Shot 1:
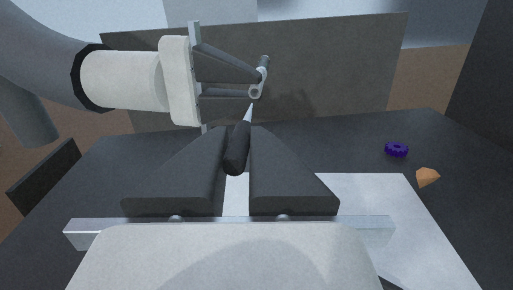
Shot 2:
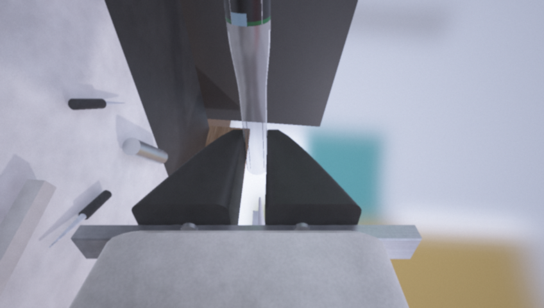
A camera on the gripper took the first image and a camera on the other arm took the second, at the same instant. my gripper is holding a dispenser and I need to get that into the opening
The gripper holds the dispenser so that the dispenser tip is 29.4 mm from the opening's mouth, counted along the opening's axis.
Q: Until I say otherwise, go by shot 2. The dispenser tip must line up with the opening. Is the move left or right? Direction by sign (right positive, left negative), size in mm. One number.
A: -0.4

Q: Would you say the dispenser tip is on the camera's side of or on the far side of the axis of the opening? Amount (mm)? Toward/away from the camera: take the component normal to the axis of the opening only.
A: far side, 0.6 mm
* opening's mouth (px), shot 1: (254, 92)
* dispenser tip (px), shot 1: (251, 103)
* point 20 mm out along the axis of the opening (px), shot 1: (252, 100)
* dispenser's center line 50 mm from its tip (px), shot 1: (243, 132)
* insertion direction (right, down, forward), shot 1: [0.08, -0.48, 0.87]
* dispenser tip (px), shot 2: (259, 197)
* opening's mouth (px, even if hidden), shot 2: (257, 167)
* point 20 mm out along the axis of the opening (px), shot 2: (258, 189)
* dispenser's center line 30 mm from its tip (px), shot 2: (261, 222)
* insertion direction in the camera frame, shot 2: [0.00, -0.70, -0.71]
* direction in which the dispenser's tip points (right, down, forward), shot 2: [0.00, -0.70, -0.71]
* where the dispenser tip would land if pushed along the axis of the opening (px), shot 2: (257, 166)
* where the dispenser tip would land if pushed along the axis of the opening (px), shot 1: (255, 92)
